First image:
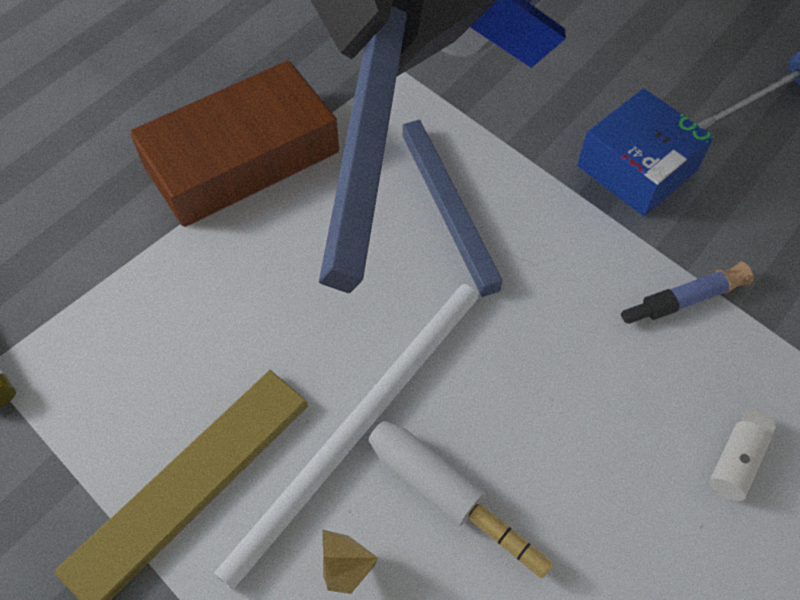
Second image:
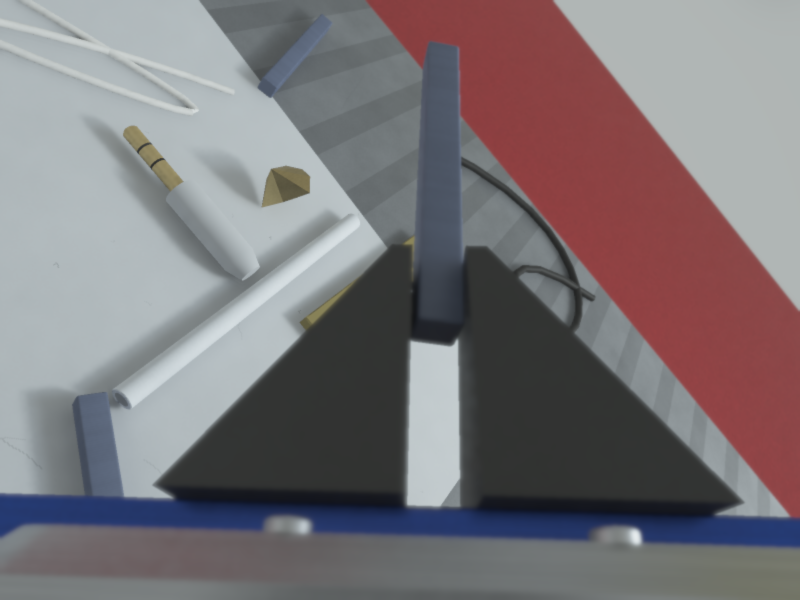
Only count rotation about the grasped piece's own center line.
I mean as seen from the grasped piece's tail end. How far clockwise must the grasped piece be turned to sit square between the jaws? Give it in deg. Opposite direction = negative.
-10
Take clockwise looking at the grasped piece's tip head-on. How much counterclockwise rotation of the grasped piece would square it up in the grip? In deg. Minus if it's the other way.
-10
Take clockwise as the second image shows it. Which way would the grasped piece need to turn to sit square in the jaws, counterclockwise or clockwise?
Counterclockwise
